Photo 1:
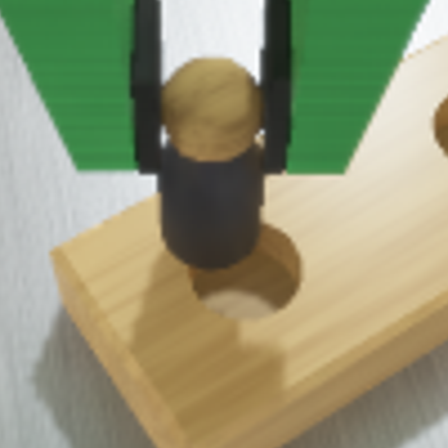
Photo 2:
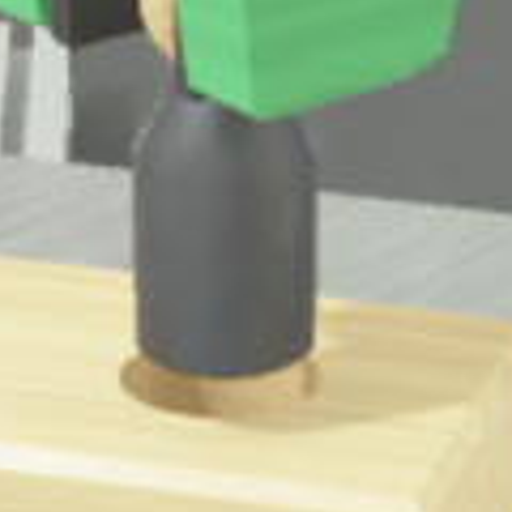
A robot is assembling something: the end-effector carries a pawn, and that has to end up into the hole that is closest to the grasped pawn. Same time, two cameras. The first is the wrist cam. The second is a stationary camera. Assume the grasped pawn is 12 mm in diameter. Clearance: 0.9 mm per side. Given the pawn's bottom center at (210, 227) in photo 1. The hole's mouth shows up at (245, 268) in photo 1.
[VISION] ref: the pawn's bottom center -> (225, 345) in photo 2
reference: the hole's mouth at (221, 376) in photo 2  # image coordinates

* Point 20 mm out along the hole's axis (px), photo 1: (250, 180)
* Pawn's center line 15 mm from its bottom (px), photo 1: (211, 158)
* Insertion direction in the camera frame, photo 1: [-0.01, 0.50, 0.86]
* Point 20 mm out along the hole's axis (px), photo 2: (221, 96)
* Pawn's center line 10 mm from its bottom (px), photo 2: (225, 203)
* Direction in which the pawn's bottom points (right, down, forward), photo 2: [-0.02, 0.91, 0.42]
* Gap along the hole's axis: 0.0045 m
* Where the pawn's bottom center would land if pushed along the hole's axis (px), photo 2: (225, 408)
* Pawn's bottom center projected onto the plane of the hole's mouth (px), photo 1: (210, 246)

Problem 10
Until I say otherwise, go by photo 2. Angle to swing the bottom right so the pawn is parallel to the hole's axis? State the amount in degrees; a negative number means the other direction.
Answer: 0

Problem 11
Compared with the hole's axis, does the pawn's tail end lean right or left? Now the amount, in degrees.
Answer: 0°

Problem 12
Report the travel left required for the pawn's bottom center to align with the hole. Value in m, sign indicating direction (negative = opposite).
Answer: 0.0003

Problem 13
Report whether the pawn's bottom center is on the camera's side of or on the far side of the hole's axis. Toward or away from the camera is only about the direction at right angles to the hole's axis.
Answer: Camera's side

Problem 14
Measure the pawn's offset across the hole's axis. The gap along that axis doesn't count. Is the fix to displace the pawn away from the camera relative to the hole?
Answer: Yes

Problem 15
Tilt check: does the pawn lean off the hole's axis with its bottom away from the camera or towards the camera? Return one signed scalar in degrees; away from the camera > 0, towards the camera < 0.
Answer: 0
